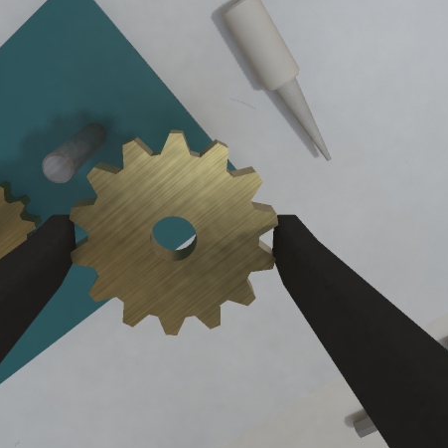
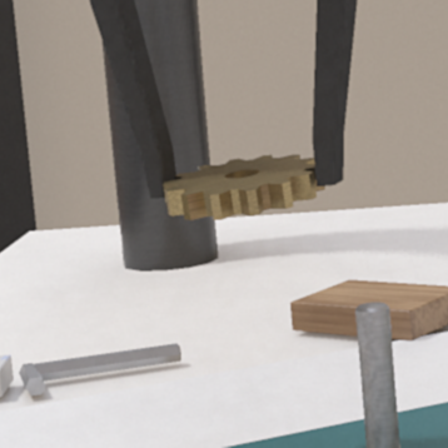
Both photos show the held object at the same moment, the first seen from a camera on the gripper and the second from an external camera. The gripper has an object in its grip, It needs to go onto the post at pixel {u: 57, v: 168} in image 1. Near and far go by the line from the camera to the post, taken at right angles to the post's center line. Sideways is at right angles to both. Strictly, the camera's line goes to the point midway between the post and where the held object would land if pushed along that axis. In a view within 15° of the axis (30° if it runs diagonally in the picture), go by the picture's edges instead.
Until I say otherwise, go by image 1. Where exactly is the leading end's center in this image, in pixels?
x=174, y=229

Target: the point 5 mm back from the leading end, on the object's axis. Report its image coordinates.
x=173, y=234

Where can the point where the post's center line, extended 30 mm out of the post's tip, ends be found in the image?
x=25, y=196

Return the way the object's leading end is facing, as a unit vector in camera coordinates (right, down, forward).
[0.00, -0.21, 0.98]

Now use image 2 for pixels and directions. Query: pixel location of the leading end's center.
x=245, y=198

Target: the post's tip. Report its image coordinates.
x=372, y=305

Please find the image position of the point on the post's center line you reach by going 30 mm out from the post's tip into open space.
x=364, y=215

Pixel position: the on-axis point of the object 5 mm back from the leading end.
x=243, y=183

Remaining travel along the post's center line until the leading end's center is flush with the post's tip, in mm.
36.0 mm

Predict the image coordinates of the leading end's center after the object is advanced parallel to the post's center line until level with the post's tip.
x=255, y=302

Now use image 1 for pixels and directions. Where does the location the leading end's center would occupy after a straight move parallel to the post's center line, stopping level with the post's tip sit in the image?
x=181, y=188

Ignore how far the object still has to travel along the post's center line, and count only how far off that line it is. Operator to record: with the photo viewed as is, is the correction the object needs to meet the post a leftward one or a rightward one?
Leftward

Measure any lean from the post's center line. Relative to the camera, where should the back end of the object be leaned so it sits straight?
Away from the camera

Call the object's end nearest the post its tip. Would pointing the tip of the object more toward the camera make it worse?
No

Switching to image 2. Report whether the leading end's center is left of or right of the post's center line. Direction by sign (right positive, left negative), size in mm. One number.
-38.9

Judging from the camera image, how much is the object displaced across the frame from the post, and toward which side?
38.9 mm toward the left
